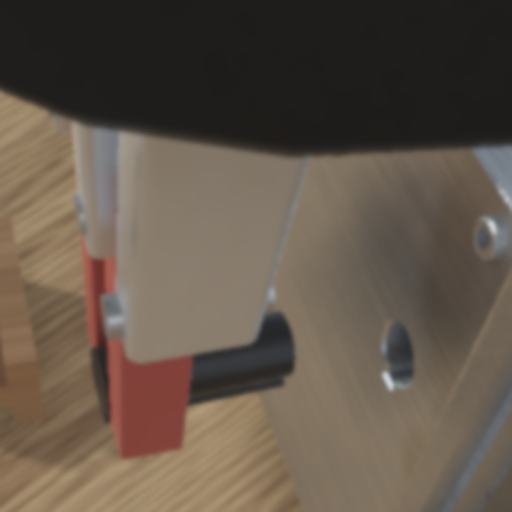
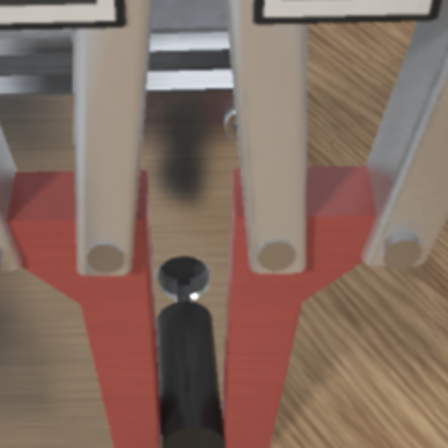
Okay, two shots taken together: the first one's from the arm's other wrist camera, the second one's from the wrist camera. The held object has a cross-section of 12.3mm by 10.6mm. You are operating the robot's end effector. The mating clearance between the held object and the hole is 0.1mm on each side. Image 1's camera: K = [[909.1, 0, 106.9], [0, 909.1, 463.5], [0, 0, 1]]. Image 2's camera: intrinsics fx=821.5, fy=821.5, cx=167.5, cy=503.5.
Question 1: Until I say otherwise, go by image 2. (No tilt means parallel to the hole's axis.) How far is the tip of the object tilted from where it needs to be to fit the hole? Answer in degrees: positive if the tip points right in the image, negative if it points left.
-2°
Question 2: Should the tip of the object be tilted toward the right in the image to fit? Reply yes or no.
yes
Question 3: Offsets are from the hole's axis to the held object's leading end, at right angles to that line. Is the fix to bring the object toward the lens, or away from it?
Away from the lens, 8.4 mm.
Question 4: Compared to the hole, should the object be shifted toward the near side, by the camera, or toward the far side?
Toward the far side, 8.4 mm.
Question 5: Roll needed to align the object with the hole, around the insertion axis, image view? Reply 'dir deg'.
cw 22
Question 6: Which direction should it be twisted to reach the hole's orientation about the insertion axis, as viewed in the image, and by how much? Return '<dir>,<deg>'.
clockwise,22
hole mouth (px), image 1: (397, 353)
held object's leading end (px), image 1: (282, 343)
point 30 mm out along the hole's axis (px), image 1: (224, 386)
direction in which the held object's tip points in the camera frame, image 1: [0.97, -0.21, 0.13]
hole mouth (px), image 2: (183, 278)
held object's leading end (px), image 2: (184, 322)
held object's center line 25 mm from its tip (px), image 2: (191, 426)
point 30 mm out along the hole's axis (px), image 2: (185, 388)
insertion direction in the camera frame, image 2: [0.00, -0.84, 0.55]
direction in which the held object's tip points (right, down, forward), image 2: [-0.04, -0.83, 0.56]
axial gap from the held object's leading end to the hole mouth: 21.3 mm
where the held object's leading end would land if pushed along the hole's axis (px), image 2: (183, 246)
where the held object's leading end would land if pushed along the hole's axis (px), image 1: (410, 320)
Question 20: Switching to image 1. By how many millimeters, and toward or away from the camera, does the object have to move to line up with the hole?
6.7 mm away from the camera.
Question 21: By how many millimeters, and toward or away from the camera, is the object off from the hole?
6.7 mm toward the camera.
